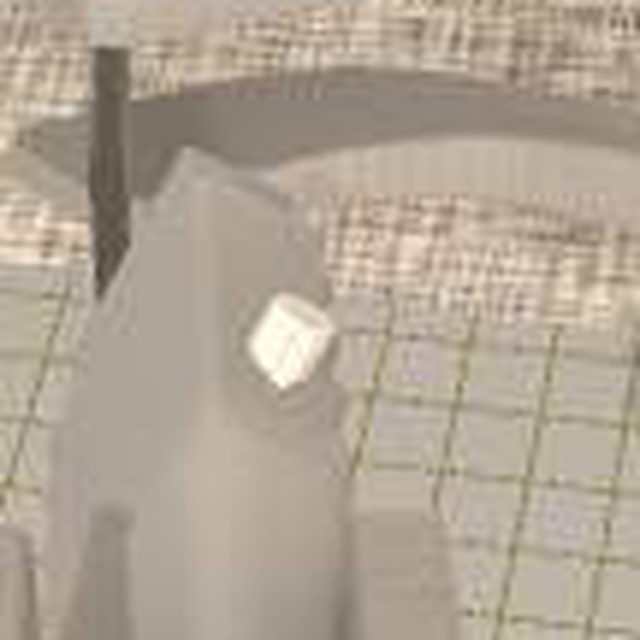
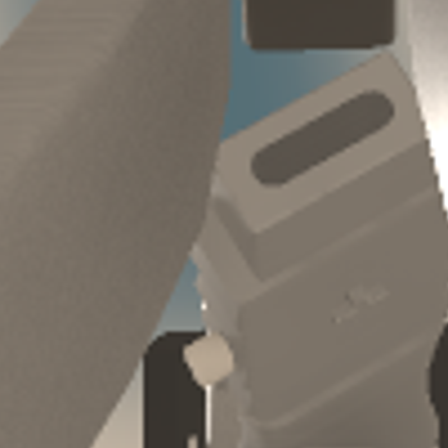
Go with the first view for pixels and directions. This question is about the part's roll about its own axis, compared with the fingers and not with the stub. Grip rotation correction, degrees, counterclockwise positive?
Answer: +29°
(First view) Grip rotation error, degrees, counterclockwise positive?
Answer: -29°
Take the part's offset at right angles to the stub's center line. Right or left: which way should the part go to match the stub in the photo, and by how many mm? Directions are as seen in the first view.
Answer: Left, 4.2 mm
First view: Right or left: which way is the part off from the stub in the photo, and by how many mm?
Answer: Right, 4.2 mm
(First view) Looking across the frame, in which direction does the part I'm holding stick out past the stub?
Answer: To the right.
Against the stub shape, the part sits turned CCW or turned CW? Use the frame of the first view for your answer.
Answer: CW
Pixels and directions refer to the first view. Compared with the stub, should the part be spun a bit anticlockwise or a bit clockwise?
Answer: anticlockwise
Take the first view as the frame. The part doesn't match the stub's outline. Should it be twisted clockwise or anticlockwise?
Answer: anticlockwise
